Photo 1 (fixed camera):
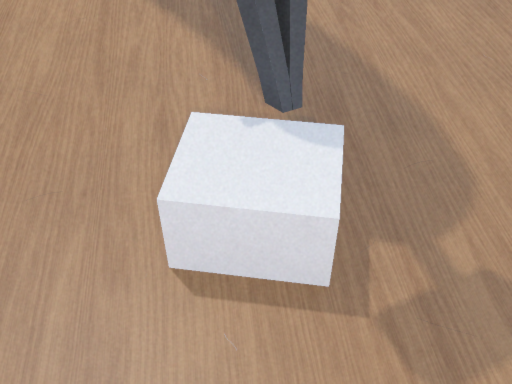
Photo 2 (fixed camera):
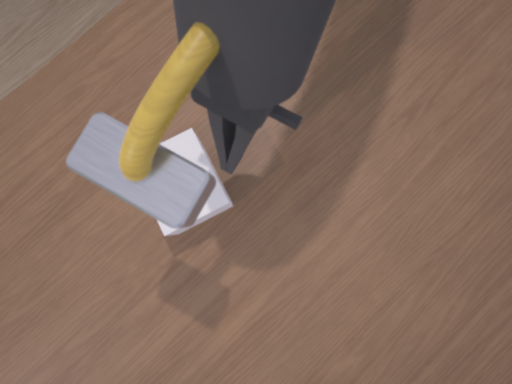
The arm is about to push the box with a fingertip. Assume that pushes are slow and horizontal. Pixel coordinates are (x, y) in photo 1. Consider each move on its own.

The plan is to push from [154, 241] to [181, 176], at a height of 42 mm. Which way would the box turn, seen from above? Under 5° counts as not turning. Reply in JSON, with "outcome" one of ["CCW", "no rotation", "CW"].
{"outcome": "CW"}

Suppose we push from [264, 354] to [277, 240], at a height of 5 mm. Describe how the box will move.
It slides, and turns counterclockwise by about 25° (seen from above).

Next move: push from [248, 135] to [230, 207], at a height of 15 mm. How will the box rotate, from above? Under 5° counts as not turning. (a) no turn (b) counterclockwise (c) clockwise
b

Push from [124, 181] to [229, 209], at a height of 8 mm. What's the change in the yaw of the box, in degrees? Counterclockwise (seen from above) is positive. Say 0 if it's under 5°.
0

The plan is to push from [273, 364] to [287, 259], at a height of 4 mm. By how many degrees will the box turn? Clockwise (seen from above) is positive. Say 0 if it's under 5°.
-25

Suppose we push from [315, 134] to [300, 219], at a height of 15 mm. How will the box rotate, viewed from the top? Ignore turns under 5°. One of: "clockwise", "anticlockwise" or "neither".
clockwise

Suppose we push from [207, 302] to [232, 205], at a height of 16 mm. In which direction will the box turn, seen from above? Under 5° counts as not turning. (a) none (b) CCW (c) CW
c

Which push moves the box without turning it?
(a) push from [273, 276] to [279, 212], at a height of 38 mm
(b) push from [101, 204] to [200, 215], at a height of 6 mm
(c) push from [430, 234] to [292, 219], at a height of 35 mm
(b)

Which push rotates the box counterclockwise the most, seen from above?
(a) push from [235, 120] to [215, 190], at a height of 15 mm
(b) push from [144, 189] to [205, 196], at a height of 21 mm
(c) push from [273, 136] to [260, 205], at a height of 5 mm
(a)
